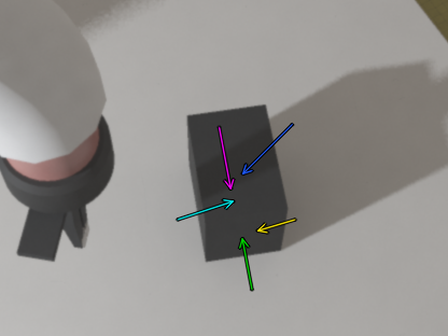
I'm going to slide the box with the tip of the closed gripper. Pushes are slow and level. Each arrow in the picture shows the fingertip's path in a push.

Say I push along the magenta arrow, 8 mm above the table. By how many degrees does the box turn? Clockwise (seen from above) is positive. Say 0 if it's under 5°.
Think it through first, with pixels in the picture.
The push goes from (219, 127) to (230, 188).
In the picture, it goes mostly down.
The center of mass is at (235, 184). Projected to the push's height, it's at (234, 202).
The push's line passes through the center of mass.
Pushing down, through the center of mass, slides it with almost no turn.
Answer: 0
